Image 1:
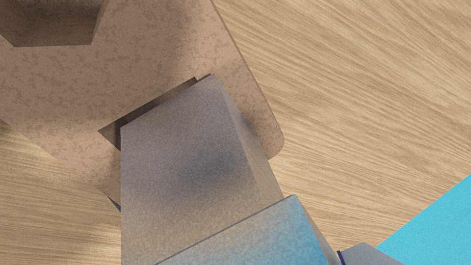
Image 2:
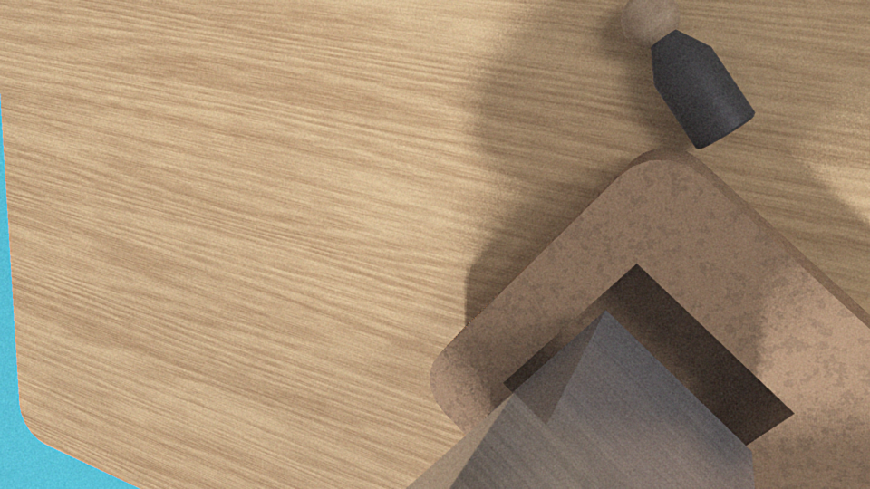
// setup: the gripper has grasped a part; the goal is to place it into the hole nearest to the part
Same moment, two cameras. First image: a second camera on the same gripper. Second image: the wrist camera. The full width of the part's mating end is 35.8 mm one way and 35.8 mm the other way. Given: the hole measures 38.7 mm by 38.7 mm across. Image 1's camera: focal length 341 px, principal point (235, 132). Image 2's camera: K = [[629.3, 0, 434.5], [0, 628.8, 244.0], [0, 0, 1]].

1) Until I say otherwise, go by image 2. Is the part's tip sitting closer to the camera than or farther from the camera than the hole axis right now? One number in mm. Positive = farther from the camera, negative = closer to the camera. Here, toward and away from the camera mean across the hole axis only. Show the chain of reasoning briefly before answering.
Image 2: tip at (608, 431), hole at (636, 397)
Image 1: tip at (195, 133), hole at (176, 139)
Let g be the gap along the axis, d the offset away from image 2's camera, and s the offset to the right in image 2
s ≈ -3.8 mm
In image 2 it looks 7.9 mm out along the axis: 0.45 g + 0.89 d + 0.03 s = 7.9
In image 1 it looks -1.1 mm out along the axis: 0.66 g - 0.66 d - 0.35 s = -1.1
Solving: g = 3.5 mm, d = 7.2 mm
=> 7.2

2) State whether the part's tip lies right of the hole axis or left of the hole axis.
left

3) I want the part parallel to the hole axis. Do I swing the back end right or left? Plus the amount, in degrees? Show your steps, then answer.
Tip at (608, 431)
10 mm back along its center line: (599, 458)
If it were straight, that would be at (601, 458)
The difference has a component of 2.2 px left
At about 5.76 px/mm, that's 2.2 / 5.76 = 0.4 mm
Its back end leans asin(0.4 / 10) = 2° that way, so its tip points right
=> right, 2°

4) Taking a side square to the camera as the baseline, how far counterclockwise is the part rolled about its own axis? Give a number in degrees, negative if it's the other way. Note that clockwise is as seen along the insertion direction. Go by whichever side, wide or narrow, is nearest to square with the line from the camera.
-29

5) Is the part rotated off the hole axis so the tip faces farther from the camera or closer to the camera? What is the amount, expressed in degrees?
0°

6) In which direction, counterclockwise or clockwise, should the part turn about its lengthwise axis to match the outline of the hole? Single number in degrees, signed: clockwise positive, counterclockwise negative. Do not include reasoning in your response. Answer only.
1
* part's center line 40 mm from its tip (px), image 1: (218, 229)
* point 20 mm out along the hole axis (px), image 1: (181, 179)
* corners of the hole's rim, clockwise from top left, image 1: (97, 130), (194, 76), (243, 146), (161, 188)
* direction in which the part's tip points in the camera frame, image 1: [-0.25, -0.65, 0.72]
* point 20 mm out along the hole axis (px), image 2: (627, 450)
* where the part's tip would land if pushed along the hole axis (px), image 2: (610, 423)
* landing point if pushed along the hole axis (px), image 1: (193, 127)
